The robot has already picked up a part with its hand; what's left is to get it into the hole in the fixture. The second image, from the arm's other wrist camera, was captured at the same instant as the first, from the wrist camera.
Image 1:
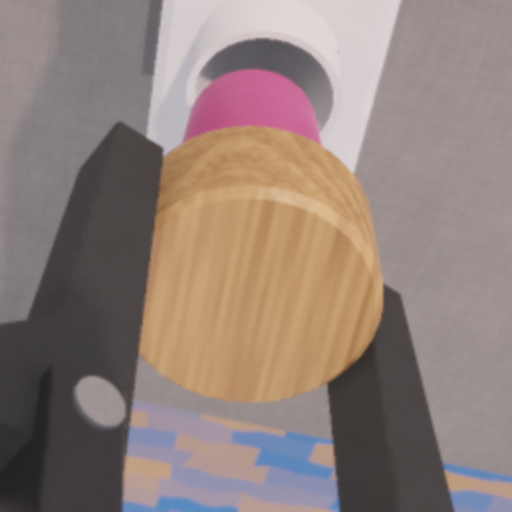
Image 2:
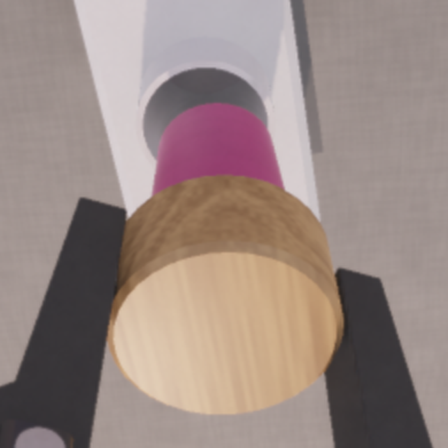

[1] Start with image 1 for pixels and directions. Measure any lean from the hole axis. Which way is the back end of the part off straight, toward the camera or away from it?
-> Toward the camera, by 7°.
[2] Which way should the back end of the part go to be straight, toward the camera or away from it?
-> Away from the camera, by 7°.
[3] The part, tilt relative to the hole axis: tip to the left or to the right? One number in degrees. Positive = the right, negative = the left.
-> -1
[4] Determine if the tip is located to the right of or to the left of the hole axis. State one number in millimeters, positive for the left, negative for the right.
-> 1
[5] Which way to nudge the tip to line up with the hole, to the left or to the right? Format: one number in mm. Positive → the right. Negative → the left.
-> 1
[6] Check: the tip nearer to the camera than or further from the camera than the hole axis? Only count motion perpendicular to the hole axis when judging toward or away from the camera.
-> nearer
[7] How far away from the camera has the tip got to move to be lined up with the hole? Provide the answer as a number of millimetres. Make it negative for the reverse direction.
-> 1
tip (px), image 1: [252, 128]
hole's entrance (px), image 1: [263, 99]
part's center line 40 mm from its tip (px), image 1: [249, 289]
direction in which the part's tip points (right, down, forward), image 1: [0.01, -0.48, 0.88]
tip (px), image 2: [216, 153]
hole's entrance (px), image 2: [205, 126]
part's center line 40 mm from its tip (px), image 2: [224, 322]
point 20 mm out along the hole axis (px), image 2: [206, 180]
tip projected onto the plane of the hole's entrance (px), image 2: [215, 129]
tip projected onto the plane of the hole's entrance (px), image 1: [254, 93]
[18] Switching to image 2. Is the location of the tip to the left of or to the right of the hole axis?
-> right
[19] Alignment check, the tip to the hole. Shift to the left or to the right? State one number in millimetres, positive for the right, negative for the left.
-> -2
